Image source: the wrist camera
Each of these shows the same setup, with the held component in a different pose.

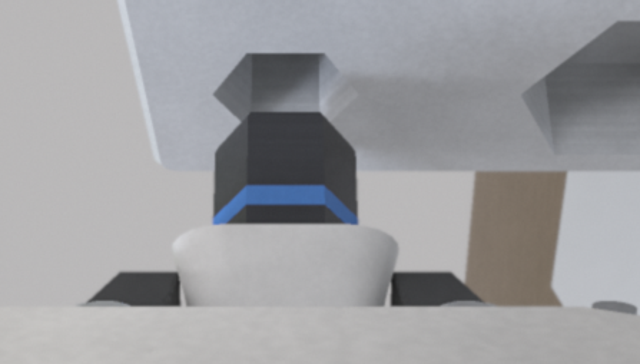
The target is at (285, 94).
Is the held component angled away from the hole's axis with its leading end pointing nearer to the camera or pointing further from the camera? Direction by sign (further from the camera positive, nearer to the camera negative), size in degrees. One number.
0
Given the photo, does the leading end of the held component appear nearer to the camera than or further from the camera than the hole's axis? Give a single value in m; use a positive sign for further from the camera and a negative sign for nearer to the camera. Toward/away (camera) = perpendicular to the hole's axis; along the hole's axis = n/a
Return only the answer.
0.000
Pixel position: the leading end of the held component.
(285, 146)
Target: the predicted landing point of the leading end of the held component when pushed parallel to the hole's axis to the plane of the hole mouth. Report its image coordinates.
(285, 94)

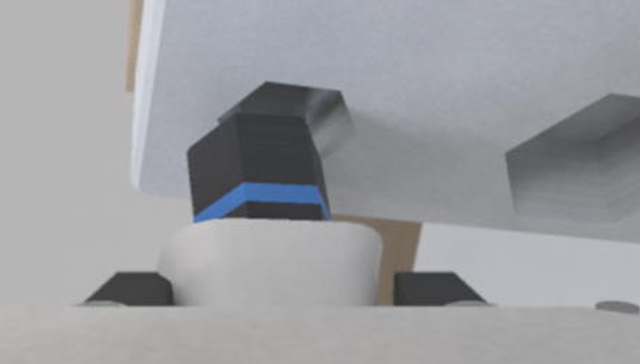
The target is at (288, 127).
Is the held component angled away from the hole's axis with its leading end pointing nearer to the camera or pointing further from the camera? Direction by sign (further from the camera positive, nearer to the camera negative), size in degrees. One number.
-2
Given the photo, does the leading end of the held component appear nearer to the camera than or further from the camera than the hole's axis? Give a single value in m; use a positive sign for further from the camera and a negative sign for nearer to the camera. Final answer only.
-0.001
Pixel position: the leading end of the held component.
(254, 151)
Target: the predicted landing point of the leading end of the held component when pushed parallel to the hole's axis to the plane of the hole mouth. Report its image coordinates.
(253, 123)

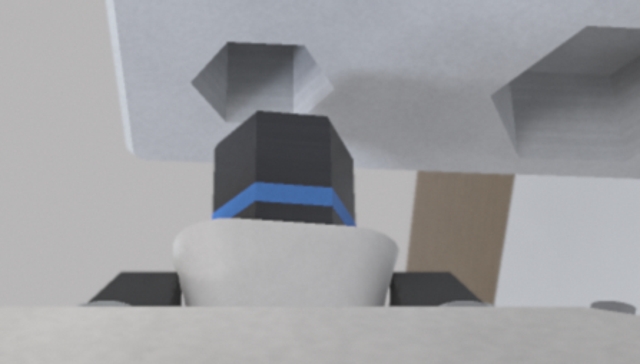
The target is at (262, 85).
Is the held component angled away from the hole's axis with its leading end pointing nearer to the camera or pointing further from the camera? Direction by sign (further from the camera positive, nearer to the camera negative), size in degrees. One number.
0
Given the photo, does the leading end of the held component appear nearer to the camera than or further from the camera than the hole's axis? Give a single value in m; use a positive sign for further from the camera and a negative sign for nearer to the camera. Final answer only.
0.000
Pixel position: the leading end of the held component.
(284, 148)
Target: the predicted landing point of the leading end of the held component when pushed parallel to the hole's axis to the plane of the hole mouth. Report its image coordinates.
(284, 84)

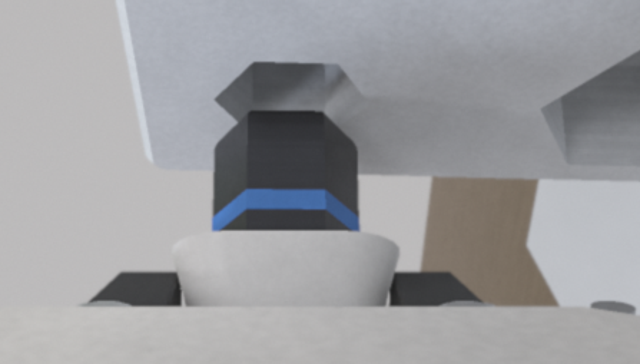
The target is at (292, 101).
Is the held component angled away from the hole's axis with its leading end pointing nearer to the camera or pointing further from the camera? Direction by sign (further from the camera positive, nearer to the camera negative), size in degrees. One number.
0
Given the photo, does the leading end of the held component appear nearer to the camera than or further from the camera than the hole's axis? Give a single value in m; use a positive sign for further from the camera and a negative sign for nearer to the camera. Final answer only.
0.005
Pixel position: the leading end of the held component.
(285, 141)
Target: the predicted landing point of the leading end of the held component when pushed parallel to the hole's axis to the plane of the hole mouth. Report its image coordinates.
(286, 120)

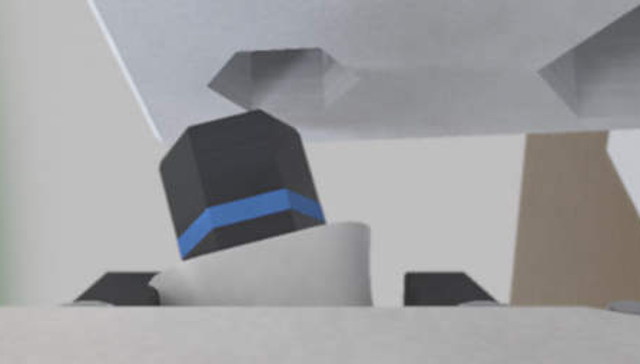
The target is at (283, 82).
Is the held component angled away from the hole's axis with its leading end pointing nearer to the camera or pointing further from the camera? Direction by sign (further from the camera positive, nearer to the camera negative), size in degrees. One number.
2
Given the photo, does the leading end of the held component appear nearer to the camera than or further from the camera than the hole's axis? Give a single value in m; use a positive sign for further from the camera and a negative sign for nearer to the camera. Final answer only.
0.002
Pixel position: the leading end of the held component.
(227, 144)
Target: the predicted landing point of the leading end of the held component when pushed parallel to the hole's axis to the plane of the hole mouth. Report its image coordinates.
(227, 89)

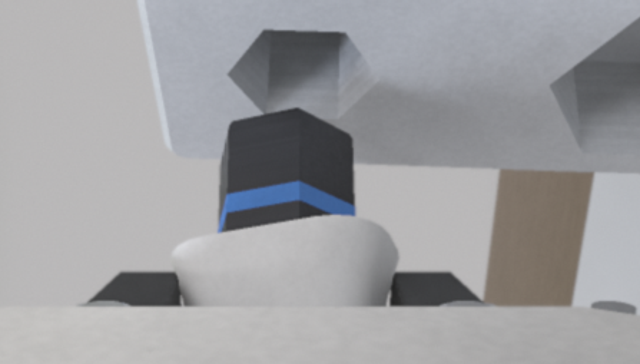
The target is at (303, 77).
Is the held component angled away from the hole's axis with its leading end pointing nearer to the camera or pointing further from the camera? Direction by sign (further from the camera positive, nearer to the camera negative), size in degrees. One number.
-2
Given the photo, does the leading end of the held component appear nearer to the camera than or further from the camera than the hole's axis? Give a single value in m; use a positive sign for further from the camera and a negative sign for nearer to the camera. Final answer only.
0.006
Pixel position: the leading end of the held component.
(284, 146)
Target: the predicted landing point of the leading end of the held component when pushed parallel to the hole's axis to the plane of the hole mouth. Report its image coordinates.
(287, 103)

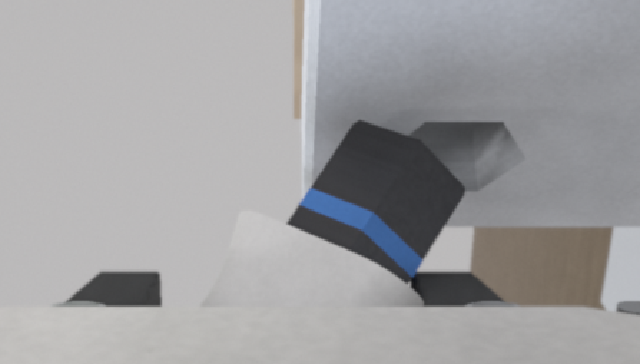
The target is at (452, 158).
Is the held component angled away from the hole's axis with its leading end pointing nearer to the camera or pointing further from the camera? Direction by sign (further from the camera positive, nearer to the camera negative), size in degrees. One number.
-3
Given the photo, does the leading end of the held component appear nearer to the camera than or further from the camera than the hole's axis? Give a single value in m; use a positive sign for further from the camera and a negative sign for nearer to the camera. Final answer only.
-0.008
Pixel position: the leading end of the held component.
(405, 165)
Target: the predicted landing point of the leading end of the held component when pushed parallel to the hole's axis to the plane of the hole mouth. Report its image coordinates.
(403, 131)

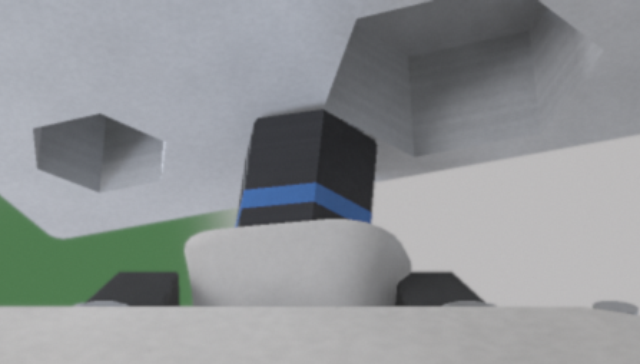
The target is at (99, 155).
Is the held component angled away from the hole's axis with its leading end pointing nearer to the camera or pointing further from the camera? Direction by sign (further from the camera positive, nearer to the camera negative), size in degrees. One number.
-1
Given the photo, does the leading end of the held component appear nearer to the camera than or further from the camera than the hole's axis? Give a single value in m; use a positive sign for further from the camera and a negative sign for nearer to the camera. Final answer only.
-0.007
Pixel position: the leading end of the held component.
(310, 147)
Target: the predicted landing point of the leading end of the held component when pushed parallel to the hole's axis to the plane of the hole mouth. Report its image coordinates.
(310, 140)
